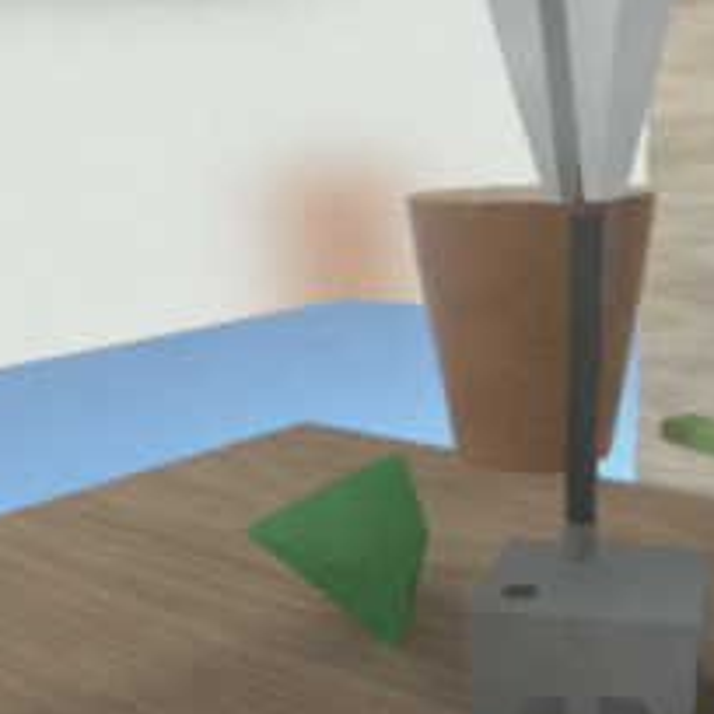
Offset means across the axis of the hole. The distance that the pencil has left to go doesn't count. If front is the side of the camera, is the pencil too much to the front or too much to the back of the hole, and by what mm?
Too much to the back, 15.7 mm.
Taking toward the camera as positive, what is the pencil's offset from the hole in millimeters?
-15.7 mm
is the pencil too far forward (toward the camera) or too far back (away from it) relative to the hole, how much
too far back, 15.7 mm
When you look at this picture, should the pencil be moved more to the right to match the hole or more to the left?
left
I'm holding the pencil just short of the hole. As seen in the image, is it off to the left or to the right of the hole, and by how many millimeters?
To the right, 13.5 mm
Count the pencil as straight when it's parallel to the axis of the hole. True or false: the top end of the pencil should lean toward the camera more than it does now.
False
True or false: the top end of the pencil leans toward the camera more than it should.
True
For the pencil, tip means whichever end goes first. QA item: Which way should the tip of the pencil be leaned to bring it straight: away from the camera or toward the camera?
The tip should be leaned 3° toward the camera.
